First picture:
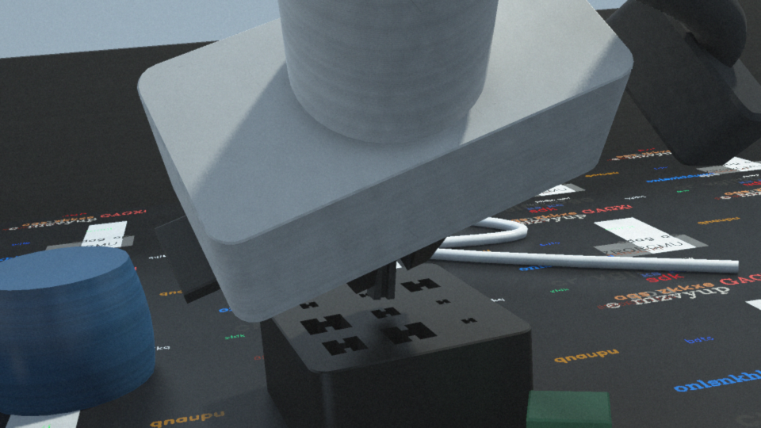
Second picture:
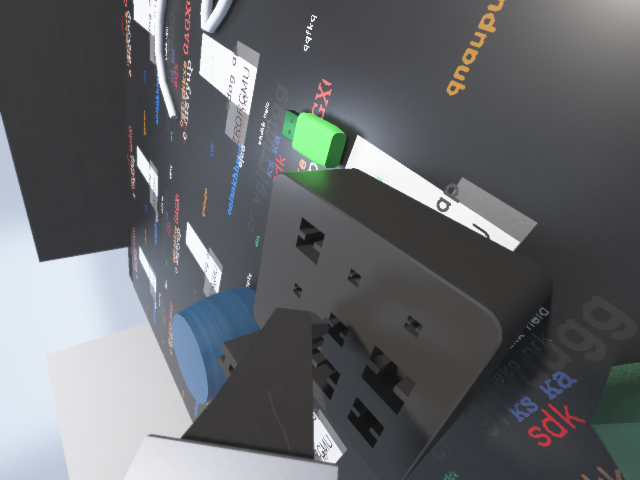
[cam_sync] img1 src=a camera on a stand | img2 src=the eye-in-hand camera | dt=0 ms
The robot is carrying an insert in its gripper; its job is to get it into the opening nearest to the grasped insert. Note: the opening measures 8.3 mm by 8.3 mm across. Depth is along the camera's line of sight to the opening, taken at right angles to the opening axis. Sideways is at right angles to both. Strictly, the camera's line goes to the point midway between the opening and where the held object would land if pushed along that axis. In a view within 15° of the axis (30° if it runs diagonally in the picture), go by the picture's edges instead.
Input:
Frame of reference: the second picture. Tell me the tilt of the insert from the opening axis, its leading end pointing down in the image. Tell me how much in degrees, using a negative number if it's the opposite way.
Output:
4
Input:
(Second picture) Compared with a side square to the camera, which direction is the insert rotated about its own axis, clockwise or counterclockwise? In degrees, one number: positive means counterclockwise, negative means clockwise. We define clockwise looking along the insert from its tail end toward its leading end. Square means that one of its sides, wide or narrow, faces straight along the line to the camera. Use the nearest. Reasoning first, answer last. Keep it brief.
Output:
Across its leading end, its midline runs from (311, 321) to (325, 336)
Square to the camera, that would run from (314, 317) to (322, 340)
So it's rolled about 35° counterclockwise
Final answer: 35
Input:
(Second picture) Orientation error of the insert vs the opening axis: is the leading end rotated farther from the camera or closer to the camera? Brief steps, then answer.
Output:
If it were straight, the insert would be seen about 55° from end-on
It's seen about 49° from end-on
Its tail end leans 55 - 49 = 6° closer to the camera, so its leading end points farther from the camera
Final answer: Farther
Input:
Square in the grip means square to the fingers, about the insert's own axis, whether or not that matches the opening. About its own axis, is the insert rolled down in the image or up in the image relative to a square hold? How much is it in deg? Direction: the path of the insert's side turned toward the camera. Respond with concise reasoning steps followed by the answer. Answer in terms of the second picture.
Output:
Across its leading end, its midline runs from (311, 321) to (325, 336)
Square in the fingers, that would run from (311, 321) to (325, 336)
So it's rolled about 0°
Final answer: 0 degrees
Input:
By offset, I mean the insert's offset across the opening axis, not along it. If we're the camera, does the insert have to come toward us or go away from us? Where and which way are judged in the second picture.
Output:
toward us
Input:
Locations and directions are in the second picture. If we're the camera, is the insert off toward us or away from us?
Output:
away from us
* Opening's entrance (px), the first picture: (385, 312)
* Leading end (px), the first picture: (380, 296)
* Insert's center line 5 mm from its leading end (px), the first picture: (381, 282)
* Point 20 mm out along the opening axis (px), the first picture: (381, 255)
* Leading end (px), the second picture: (318, 328)
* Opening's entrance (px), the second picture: (336, 329)
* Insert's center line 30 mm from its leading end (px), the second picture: (233, 360)
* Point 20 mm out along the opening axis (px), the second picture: (285, 355)
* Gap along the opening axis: 4.8 mm
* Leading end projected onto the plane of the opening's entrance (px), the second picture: (329, 323)
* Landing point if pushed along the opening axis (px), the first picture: (381, 309)
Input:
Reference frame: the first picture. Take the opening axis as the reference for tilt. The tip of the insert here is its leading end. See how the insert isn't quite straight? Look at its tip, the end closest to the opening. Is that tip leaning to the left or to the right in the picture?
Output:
Left
